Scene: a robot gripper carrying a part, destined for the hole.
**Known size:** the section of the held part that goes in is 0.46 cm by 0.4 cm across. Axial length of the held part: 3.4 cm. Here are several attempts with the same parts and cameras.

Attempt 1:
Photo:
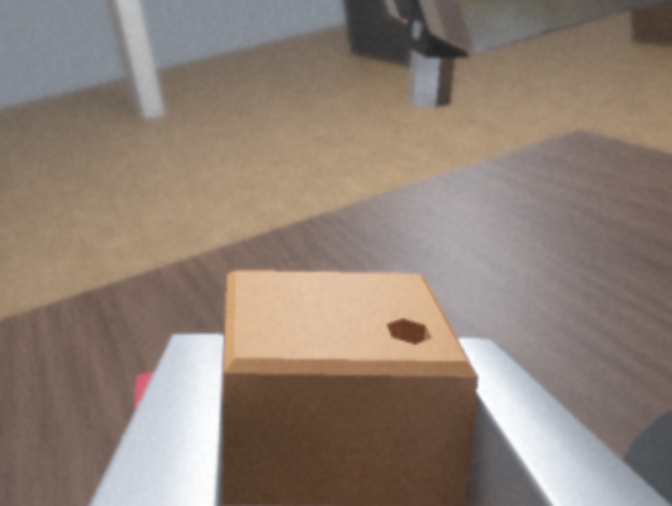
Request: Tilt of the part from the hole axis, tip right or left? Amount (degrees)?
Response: 0°

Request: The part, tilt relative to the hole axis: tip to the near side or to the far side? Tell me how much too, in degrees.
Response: 0°

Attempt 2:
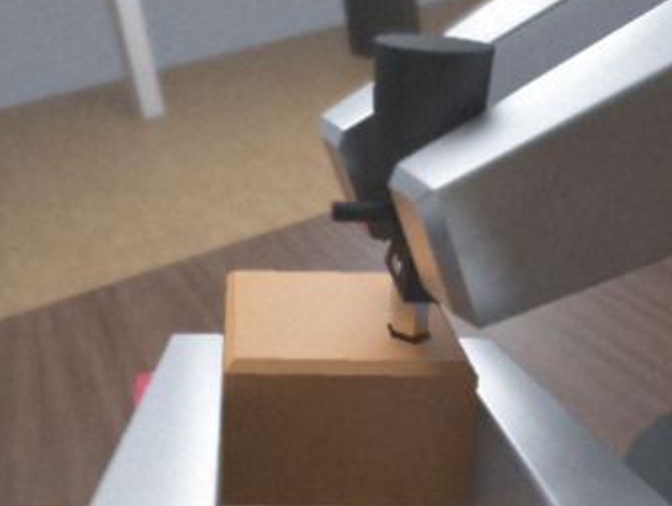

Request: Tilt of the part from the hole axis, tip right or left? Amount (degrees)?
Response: 0°

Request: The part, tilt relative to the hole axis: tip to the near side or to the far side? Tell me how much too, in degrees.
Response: 0°

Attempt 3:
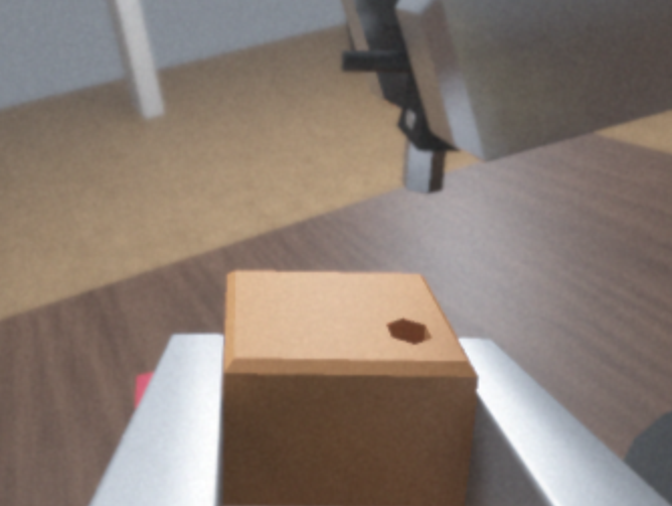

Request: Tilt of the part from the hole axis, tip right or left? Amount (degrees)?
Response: 0°

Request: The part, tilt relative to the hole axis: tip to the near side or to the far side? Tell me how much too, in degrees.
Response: 0°

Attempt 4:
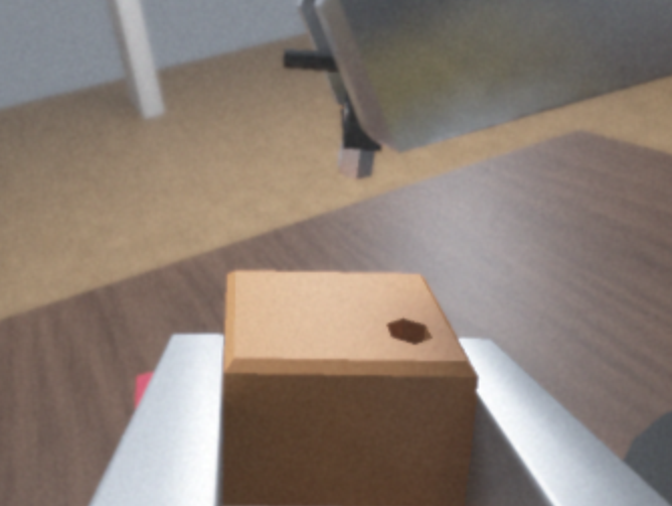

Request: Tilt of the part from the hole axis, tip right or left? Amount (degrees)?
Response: Left, 4°

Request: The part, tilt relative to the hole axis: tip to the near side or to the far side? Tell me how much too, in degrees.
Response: Far side, 12°
